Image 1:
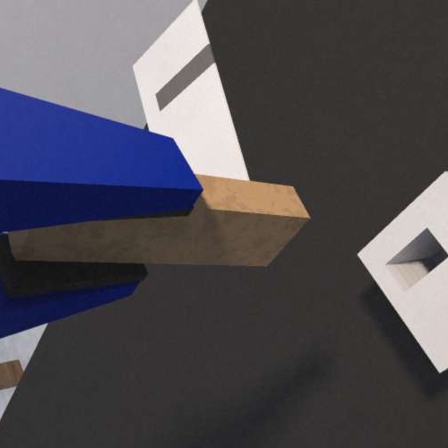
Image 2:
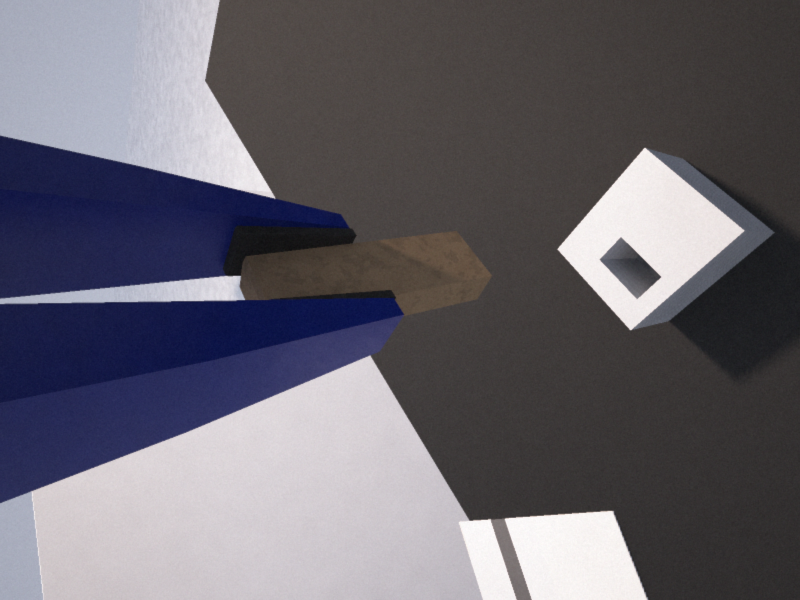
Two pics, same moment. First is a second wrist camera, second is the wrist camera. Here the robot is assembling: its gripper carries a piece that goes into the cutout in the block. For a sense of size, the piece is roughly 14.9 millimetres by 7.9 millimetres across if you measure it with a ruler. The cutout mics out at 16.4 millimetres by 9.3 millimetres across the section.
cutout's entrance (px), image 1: (415, 260)
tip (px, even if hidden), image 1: (282, 227)
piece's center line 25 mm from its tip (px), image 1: (173, 219)
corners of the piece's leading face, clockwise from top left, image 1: (295, 192), (309, 217), (270, 261), (258, 236)
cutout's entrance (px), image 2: (629, 267)
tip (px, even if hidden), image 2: (469, 264)
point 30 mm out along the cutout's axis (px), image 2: (572, 271)
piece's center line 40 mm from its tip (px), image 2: (311, 291)
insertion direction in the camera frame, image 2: [0.77, -0.07, 0.64]
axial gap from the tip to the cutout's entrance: 54.8 mm
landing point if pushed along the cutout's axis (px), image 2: (590, 259)
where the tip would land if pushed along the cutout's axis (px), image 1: (428, 216)
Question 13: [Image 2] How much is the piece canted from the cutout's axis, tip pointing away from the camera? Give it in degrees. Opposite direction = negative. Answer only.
-6
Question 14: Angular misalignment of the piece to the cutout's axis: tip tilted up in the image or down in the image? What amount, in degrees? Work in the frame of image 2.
up, 6 deg
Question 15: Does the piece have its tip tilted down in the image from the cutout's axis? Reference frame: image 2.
no
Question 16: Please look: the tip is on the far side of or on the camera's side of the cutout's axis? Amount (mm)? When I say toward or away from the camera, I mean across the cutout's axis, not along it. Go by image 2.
far side, 11.8 mm
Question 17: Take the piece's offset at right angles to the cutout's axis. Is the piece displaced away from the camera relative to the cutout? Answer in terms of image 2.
Yes
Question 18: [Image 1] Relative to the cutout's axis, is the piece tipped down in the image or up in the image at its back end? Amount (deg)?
up, 7 deg
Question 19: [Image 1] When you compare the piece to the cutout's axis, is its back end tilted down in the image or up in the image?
up
